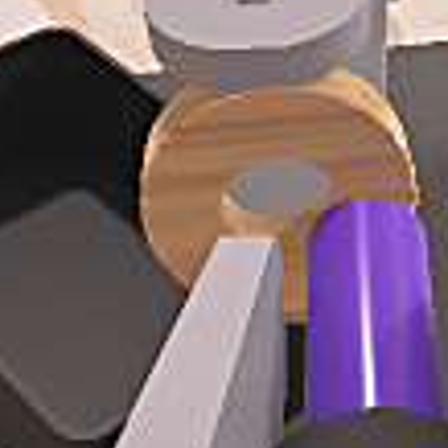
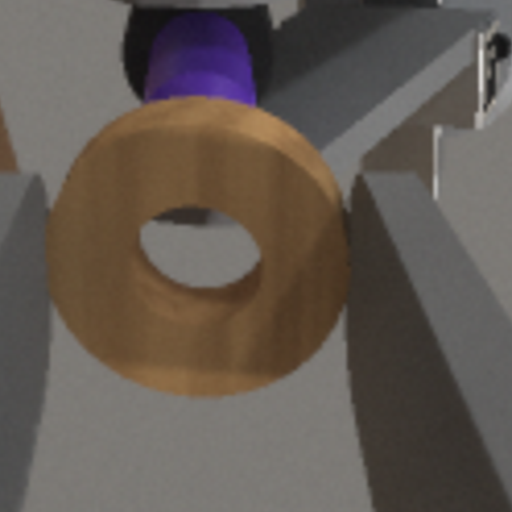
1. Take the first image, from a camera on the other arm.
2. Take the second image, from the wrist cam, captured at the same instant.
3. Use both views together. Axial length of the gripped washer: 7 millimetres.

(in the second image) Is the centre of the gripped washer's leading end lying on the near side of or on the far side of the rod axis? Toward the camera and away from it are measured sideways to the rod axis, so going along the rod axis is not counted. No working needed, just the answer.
far side
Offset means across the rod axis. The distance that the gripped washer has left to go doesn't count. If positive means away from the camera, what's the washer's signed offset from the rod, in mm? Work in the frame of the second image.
+8 mm
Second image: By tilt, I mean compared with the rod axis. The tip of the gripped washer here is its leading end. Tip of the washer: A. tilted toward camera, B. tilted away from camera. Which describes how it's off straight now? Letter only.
A
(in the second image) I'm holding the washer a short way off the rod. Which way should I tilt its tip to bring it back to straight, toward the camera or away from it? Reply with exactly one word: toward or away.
away
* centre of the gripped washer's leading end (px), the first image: [280, 208]
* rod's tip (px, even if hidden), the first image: [365, 228]
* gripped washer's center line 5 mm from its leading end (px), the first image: [278, 180]
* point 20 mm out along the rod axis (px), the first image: [359, 108]
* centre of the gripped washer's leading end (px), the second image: [202, 231]
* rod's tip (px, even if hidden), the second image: [199, 136]
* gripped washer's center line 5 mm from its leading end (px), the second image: [196, 257]
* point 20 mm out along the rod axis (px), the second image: [200, 217]
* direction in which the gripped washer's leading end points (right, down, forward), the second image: [0.09, -0.38, 0.92]
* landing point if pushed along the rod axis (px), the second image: [202, 218]
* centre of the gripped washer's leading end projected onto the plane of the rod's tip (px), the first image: [280, 231]
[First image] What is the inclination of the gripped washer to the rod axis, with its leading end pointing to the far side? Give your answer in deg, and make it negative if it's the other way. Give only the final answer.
-6
